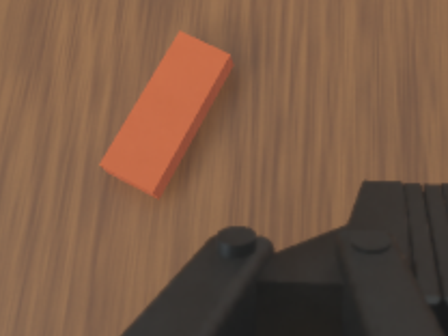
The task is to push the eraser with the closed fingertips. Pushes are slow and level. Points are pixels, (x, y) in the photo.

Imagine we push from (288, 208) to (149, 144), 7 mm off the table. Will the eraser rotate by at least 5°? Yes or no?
Yes
